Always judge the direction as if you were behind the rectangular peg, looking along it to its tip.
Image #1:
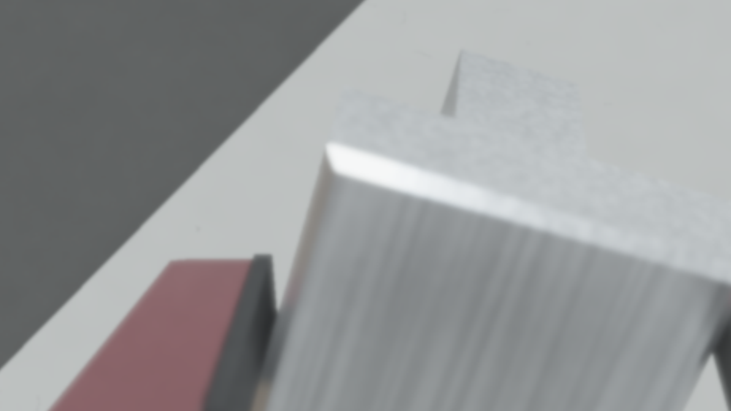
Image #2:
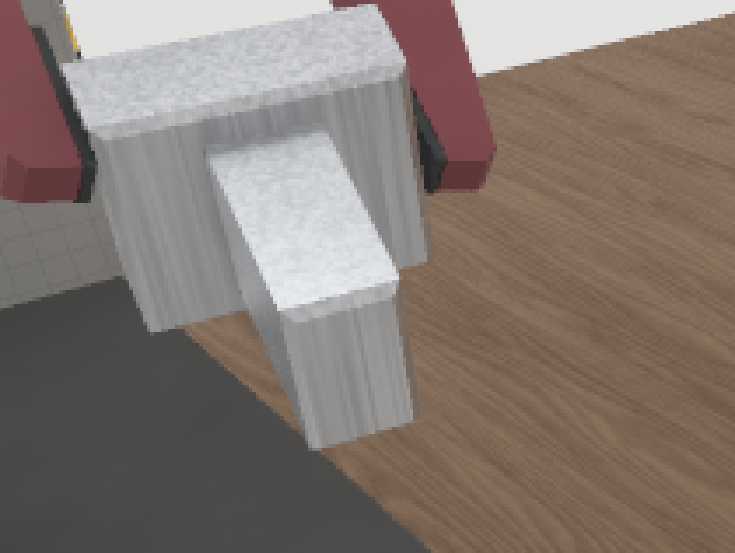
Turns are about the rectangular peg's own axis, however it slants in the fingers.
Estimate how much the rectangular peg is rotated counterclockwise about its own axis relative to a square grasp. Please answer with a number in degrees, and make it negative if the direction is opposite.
-18
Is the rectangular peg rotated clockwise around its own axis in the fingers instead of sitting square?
yes
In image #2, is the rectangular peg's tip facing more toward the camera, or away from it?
toward
